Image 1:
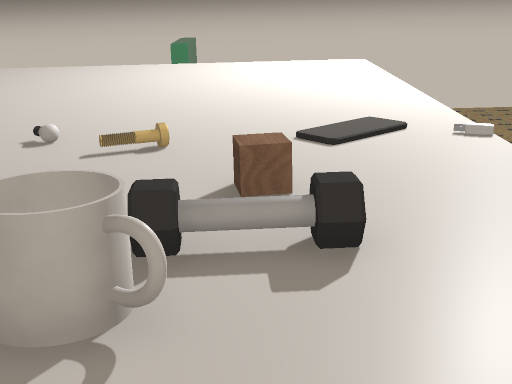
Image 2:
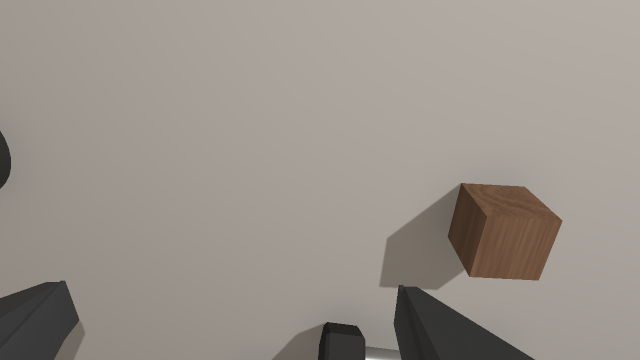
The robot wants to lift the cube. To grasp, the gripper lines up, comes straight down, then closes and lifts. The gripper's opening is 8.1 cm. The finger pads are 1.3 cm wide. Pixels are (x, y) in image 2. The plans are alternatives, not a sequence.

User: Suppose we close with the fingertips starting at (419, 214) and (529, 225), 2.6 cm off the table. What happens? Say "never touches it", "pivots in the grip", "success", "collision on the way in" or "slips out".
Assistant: collision on the way in

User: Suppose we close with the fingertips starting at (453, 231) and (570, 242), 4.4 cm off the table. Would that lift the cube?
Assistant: Yes

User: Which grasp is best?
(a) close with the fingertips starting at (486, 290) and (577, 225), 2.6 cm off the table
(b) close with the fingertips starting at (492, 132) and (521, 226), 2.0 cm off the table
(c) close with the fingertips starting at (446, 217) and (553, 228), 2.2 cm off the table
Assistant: (c)
